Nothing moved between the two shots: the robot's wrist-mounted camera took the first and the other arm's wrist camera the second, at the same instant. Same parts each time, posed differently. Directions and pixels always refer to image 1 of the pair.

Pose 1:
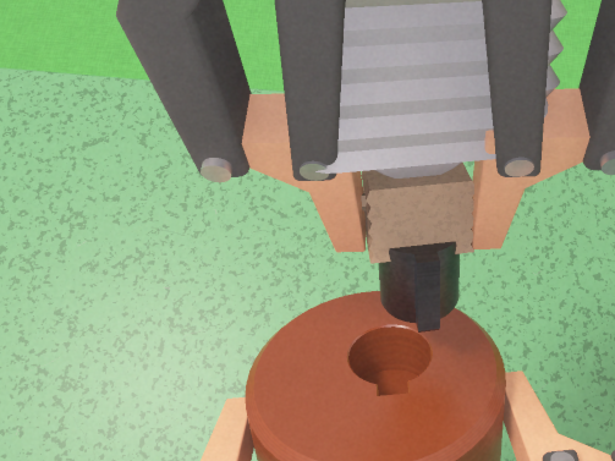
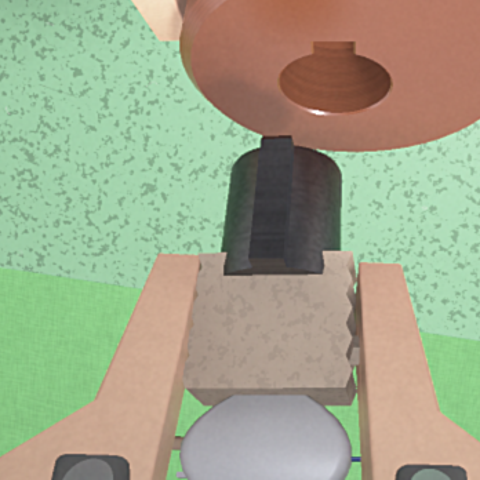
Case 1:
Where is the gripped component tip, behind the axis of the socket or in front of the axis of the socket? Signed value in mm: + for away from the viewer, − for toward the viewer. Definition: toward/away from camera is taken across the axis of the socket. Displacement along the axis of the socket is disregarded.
-0.9
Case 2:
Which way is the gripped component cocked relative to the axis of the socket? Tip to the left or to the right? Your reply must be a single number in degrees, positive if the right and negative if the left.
0

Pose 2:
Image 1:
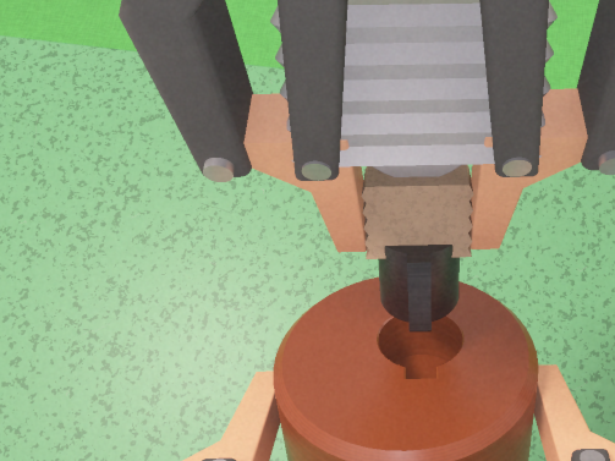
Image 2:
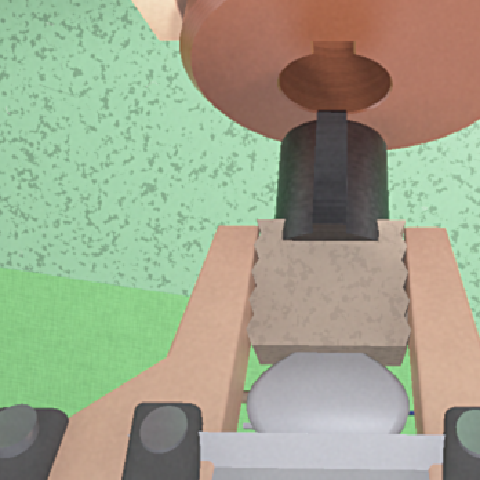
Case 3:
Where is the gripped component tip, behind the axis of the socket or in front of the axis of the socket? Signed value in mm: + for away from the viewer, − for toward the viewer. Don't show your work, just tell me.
0.0
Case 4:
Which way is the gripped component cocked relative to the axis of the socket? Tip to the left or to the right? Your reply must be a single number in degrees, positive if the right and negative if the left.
0

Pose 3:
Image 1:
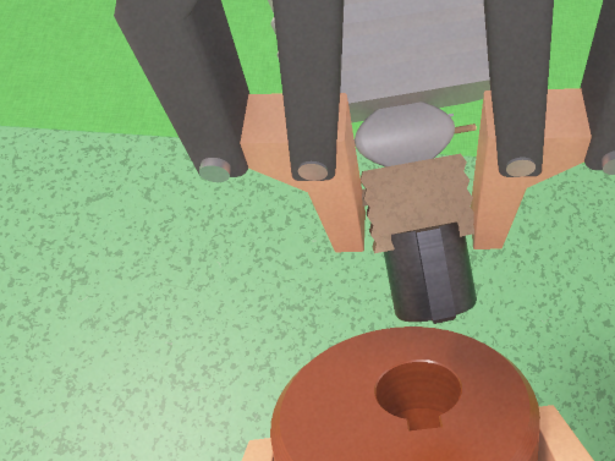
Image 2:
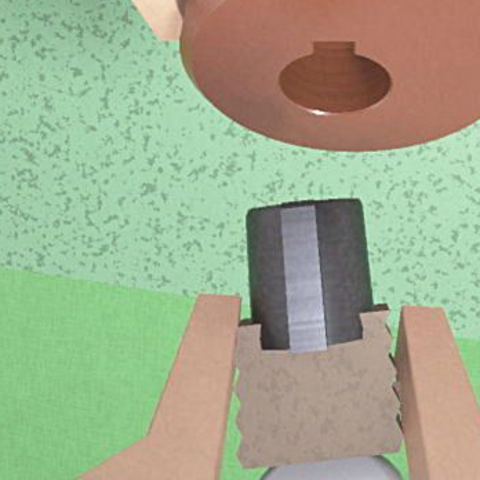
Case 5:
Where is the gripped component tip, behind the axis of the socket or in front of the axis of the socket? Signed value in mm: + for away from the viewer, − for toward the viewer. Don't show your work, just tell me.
-3.1
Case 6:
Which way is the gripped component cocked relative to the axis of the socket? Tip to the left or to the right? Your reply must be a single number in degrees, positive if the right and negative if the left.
9

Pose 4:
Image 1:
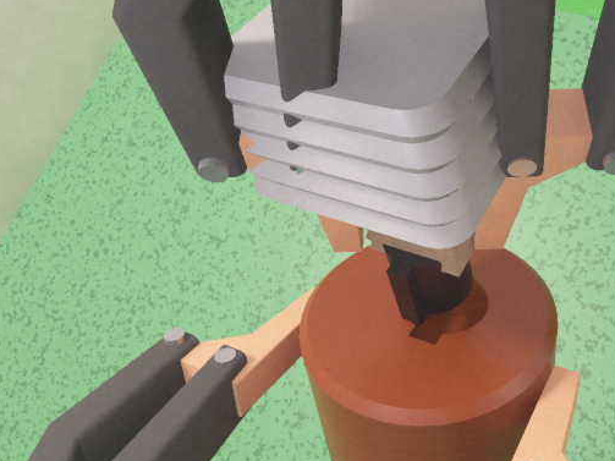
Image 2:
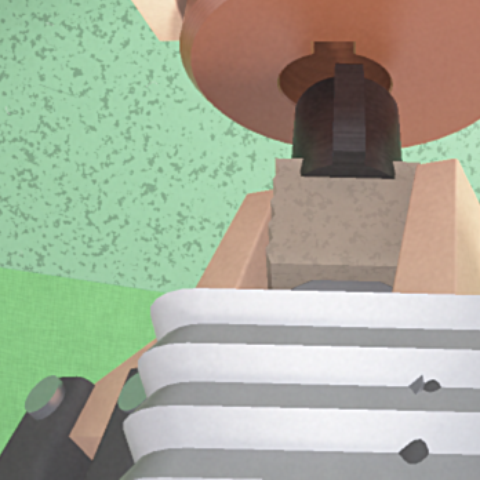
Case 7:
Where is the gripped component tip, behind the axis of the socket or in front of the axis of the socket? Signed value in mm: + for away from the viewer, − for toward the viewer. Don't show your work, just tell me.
0.5
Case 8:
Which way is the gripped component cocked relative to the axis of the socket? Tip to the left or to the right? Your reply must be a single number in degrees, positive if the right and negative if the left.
6

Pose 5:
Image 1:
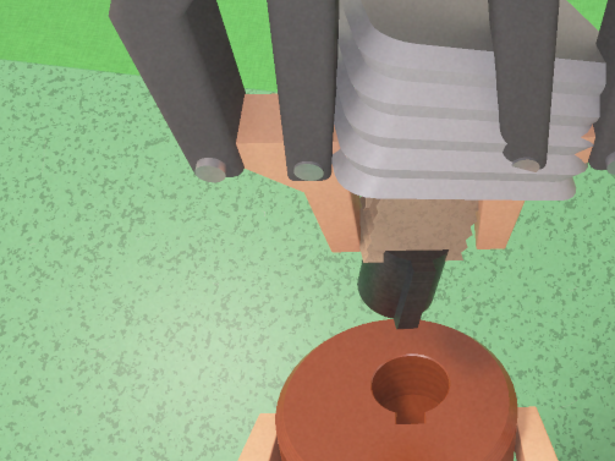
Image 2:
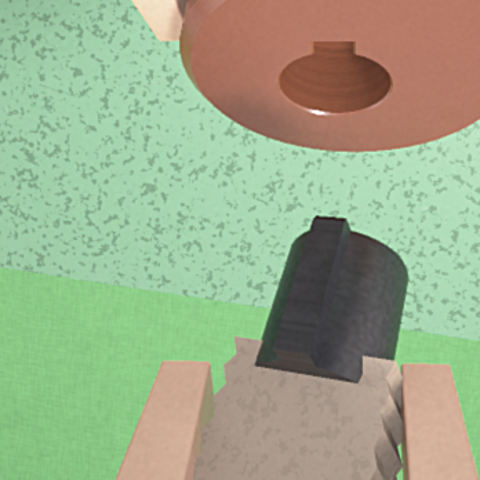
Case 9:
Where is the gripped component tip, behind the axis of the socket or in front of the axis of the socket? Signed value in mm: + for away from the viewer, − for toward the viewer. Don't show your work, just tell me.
-1.5
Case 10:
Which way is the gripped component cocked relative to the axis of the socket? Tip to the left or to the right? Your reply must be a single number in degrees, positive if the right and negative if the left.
-13
